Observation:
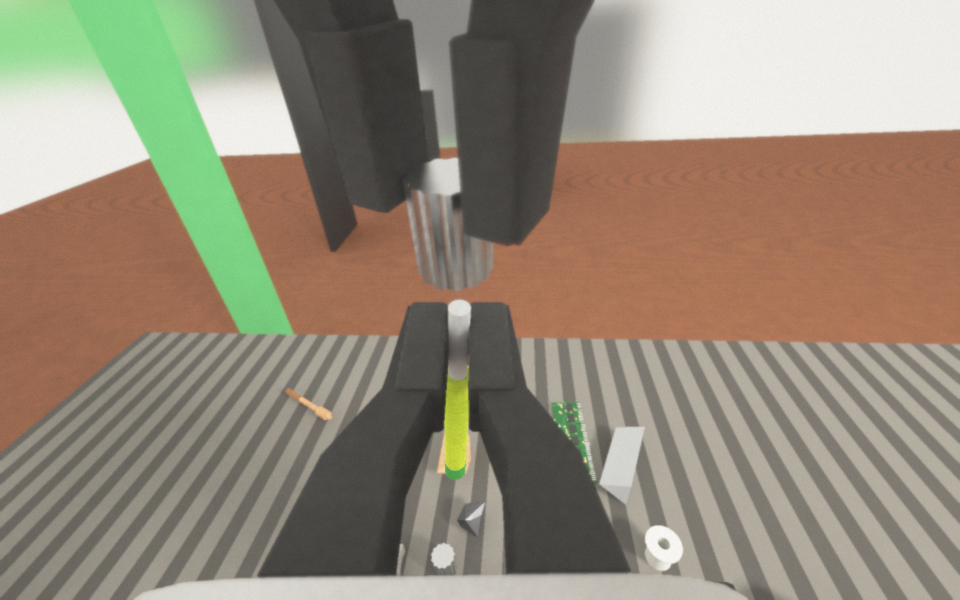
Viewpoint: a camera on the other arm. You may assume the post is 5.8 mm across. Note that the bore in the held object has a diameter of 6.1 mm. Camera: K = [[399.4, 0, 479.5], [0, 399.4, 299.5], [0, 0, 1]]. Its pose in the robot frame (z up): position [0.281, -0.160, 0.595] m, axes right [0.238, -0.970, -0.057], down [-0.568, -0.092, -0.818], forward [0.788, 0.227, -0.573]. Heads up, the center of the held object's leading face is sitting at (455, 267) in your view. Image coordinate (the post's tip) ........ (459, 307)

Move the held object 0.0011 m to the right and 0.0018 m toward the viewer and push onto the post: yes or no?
No. Swing the held object's tail end 5 degrees to the right and 3 degrees toward the viewer, pivoting on its leading end. Then make that move, and slide it straight on.

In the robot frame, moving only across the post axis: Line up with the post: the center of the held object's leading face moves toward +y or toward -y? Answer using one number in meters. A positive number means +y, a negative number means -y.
-0.0015

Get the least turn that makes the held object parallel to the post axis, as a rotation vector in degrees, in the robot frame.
[6, -2, 0]

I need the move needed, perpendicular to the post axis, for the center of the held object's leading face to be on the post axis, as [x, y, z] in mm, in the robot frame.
[-1.4, -1.5, -0.4]

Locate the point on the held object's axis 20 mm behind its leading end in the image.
(448, 189)

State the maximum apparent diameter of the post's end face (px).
23 px

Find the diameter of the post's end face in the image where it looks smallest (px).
16 px

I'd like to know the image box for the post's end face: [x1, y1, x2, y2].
[448, 300, 470, 315]

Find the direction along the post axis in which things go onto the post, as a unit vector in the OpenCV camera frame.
[-0.05, 0.72, 0.69]

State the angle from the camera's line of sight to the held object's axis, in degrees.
54 degrees

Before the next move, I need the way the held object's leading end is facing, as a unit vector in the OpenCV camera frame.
[0.04, 0.75, 0.66]

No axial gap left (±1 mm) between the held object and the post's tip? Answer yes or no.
no

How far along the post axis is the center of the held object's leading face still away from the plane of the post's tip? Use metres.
0.0119 m

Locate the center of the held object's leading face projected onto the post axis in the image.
(460, 272)

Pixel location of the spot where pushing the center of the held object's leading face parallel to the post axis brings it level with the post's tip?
(455, 302)
